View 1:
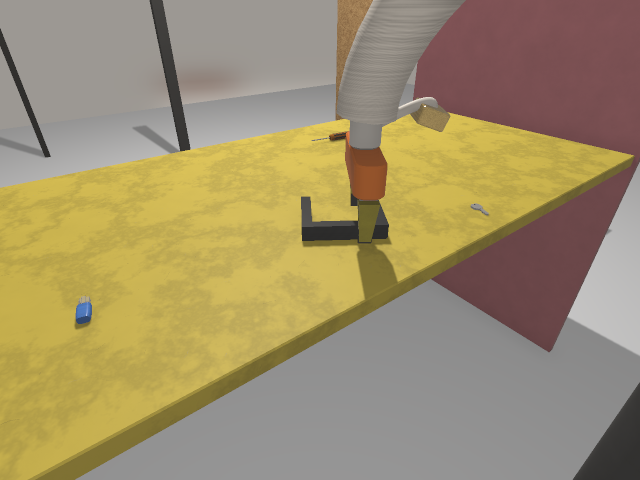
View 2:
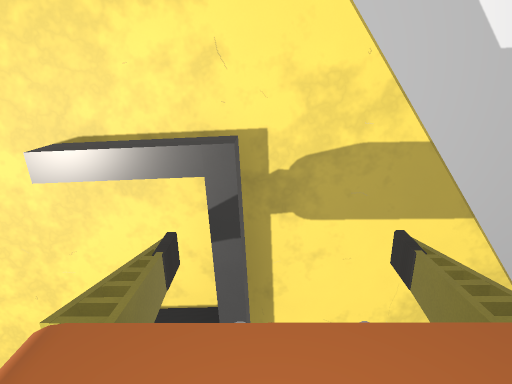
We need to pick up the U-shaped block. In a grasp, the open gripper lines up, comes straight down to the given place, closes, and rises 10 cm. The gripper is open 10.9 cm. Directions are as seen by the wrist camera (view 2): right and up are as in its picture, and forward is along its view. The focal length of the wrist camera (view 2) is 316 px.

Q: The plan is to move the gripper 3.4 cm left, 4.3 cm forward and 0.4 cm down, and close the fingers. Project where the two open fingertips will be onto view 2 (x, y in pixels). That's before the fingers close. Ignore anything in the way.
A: (142, 242) and (310, 241)

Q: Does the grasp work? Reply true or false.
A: true
